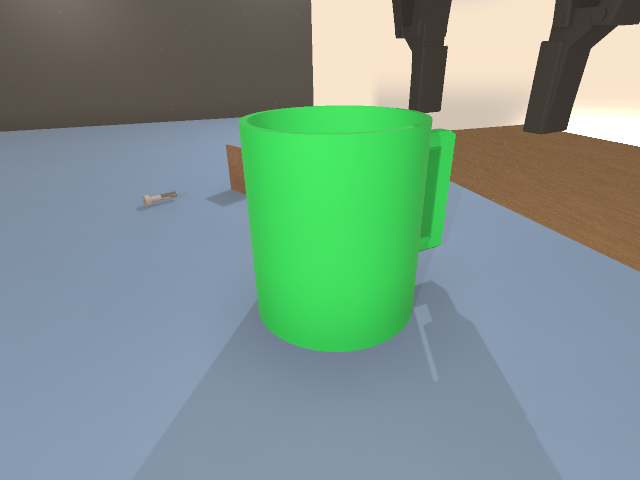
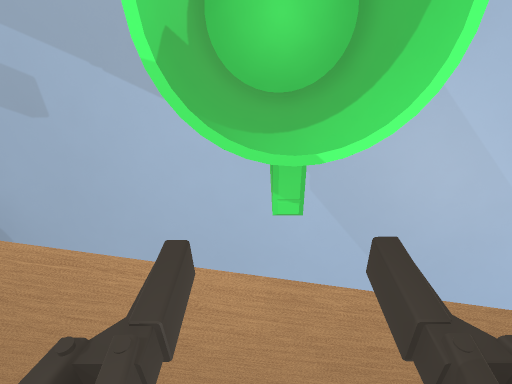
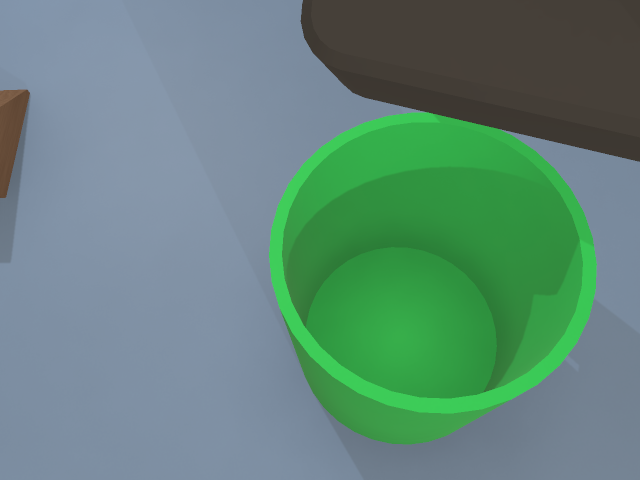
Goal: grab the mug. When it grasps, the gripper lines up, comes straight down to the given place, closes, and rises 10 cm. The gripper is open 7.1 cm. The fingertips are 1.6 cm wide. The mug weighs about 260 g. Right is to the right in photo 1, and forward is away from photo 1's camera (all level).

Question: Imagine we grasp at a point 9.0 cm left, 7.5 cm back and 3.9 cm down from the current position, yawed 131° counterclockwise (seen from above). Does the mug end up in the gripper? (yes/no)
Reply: yes
